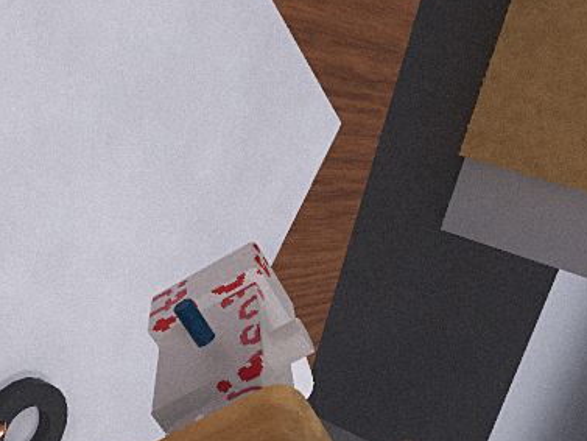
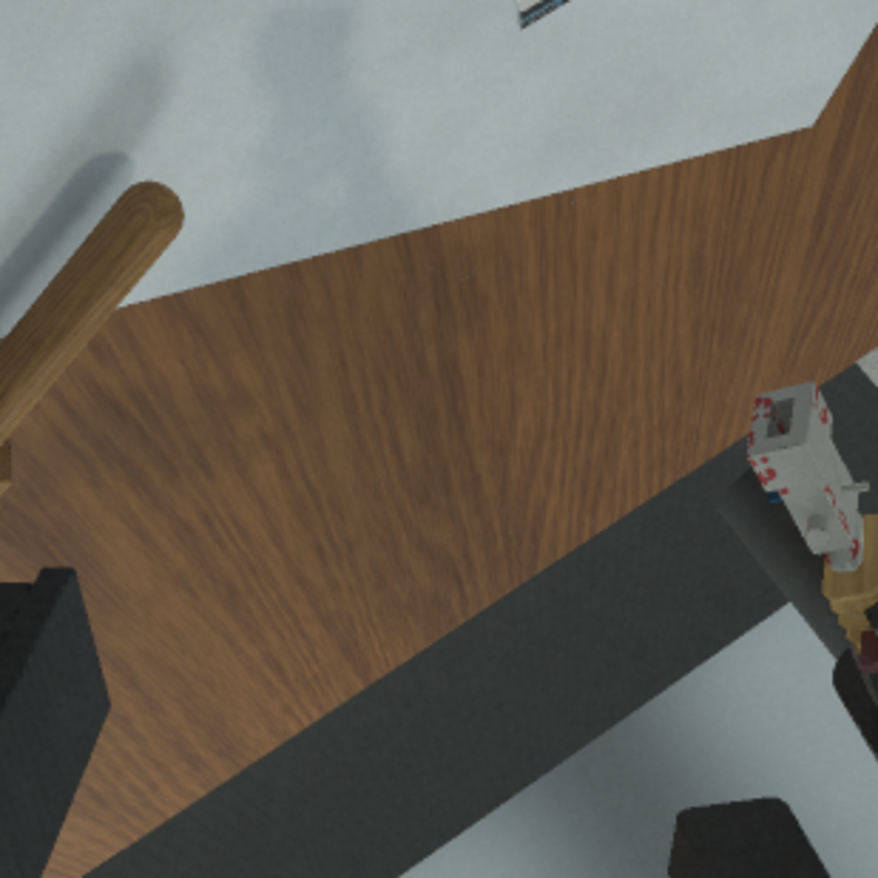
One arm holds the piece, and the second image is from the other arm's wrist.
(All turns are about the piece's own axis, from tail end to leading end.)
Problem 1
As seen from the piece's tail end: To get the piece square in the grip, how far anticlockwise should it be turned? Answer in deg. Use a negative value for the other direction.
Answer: -29.7
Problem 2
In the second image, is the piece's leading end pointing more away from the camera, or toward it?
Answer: toward
